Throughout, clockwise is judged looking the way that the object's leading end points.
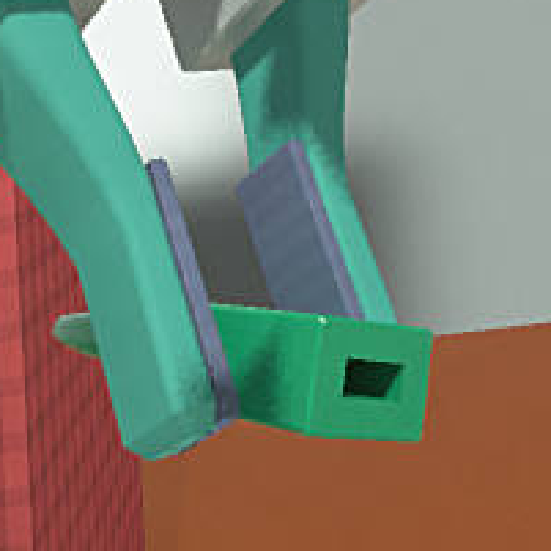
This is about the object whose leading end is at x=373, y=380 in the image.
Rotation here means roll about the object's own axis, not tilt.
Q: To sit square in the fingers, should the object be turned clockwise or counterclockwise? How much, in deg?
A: 18° clockwise
